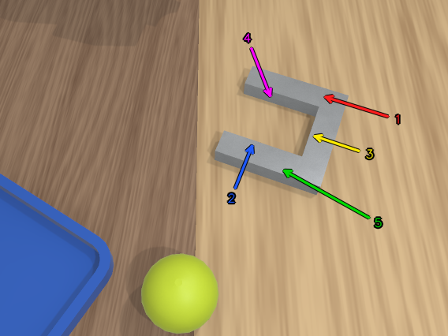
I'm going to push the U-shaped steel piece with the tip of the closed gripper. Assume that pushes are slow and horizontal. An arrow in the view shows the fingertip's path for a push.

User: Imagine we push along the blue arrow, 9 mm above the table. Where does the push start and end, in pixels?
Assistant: From (235, 188) to (252, 146)

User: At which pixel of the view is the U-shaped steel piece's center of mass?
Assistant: (291, 130)

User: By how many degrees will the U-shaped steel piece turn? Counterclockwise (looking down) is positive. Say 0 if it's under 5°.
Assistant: -10
